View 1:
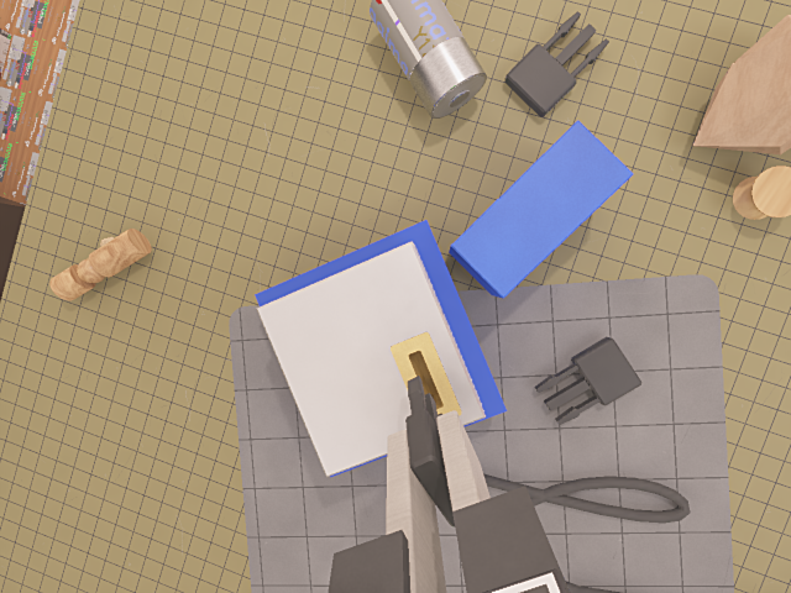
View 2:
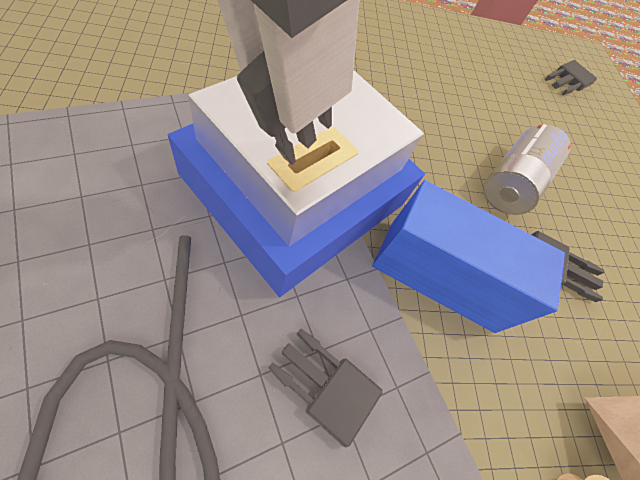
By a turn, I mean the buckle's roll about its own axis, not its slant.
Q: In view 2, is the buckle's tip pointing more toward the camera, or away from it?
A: Away

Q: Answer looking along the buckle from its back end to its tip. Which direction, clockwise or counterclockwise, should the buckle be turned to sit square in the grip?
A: Clockwise

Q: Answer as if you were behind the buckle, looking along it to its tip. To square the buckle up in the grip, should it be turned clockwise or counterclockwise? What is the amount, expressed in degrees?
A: 5 degrees clockwise

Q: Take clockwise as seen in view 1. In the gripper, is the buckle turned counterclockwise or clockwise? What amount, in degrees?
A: 5 degrees counterclockwise
